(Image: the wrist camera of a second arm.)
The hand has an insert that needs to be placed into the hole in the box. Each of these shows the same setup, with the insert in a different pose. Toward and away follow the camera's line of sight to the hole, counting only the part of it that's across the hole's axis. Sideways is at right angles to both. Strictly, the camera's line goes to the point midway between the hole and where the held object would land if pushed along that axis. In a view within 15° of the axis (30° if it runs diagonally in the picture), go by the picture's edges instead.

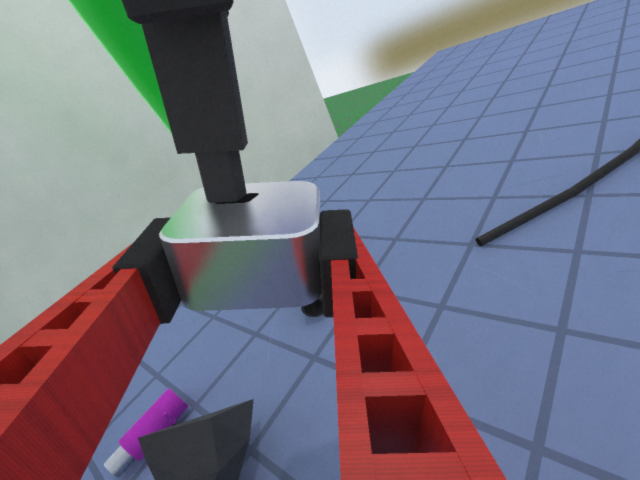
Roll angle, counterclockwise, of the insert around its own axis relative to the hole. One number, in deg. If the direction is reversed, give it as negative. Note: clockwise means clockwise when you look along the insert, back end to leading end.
1

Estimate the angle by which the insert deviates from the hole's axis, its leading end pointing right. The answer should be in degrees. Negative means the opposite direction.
0

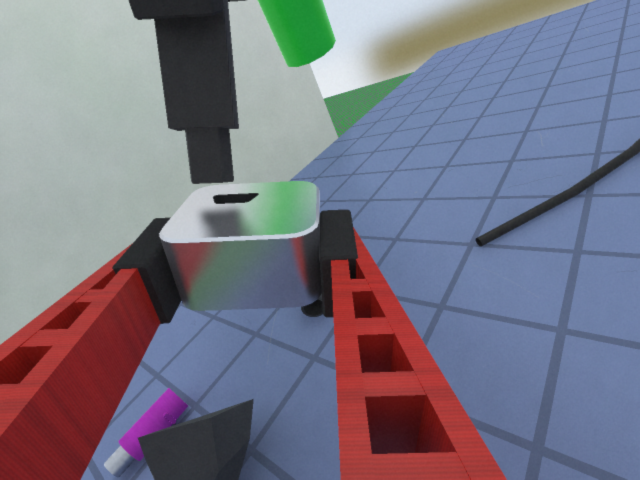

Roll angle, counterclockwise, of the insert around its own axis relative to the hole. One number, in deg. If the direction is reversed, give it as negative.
4

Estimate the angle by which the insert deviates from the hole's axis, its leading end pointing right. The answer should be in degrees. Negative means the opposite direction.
-6

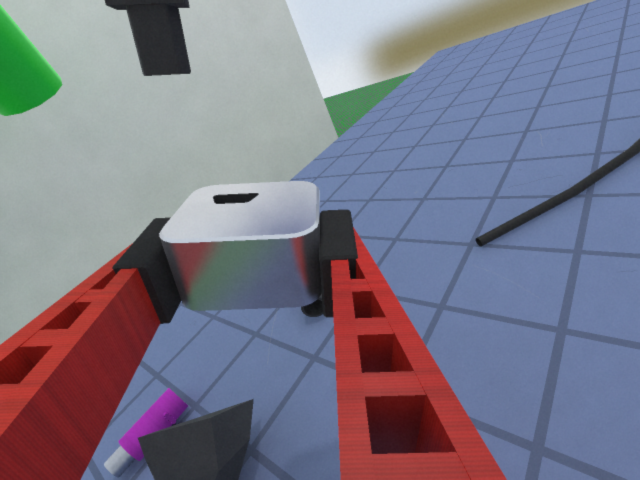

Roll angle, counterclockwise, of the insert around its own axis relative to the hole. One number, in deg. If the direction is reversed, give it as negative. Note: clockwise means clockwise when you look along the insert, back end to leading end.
9

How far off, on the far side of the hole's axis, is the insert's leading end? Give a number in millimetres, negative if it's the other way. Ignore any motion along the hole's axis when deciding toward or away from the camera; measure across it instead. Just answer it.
9.3

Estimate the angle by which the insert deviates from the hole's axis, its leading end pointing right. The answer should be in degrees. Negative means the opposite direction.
-2

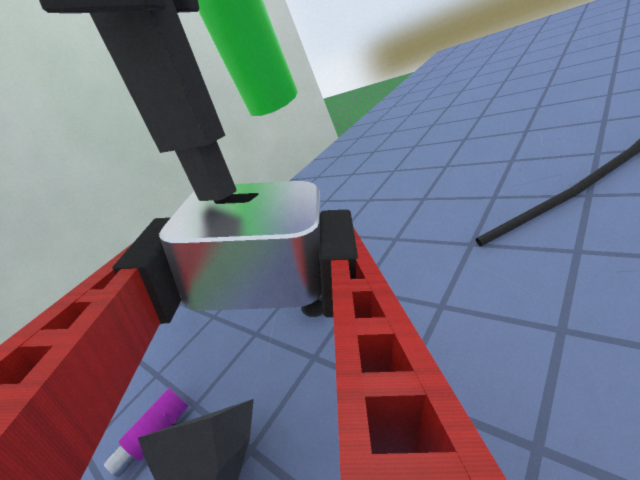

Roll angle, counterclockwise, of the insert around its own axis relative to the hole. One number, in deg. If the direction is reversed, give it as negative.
-24

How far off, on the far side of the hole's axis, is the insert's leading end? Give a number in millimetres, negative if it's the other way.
-2.6

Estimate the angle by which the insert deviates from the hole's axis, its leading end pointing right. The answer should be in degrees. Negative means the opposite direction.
11

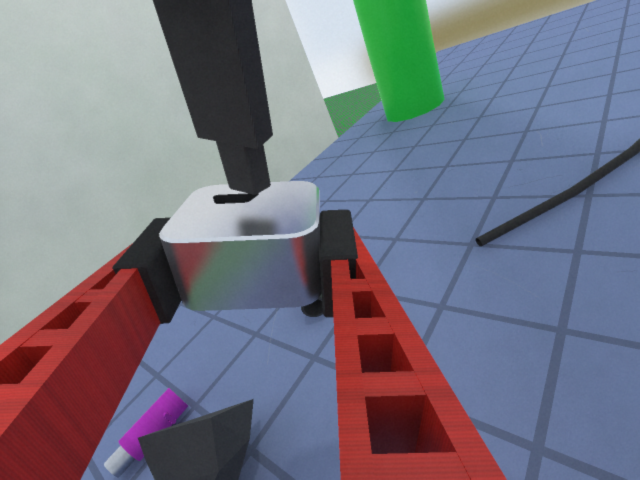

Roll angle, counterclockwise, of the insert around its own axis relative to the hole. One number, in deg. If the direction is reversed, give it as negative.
-24

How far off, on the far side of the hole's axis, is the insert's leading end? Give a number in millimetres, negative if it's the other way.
-5.0

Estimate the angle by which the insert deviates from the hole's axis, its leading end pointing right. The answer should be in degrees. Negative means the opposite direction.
4

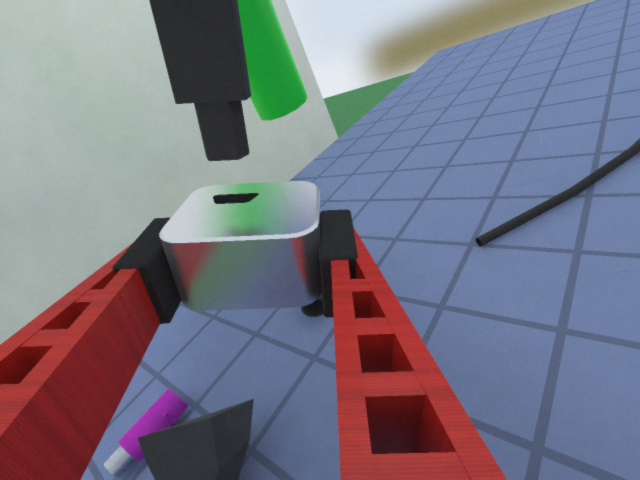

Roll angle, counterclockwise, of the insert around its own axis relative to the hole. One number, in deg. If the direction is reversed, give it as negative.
0

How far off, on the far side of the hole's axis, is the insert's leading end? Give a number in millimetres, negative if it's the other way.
0.0

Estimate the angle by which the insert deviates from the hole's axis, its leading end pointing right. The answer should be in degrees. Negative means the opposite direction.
0

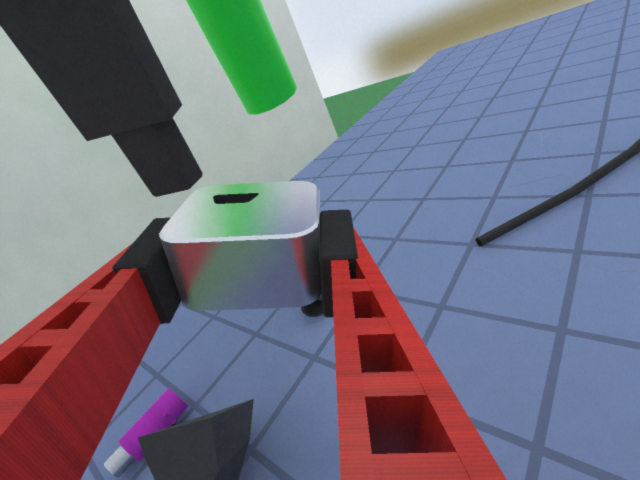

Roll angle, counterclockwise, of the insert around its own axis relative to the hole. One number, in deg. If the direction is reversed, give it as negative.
0

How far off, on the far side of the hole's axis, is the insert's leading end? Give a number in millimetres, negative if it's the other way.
-15.9

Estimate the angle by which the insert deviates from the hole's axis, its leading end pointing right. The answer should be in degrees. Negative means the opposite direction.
14

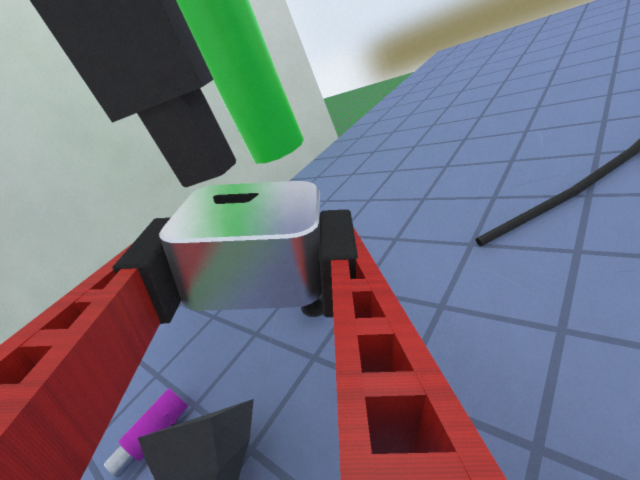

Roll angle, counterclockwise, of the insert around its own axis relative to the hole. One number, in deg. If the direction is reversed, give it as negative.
0

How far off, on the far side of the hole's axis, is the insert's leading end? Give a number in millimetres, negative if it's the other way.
-23.9

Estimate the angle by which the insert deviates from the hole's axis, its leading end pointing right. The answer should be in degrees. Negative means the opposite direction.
16
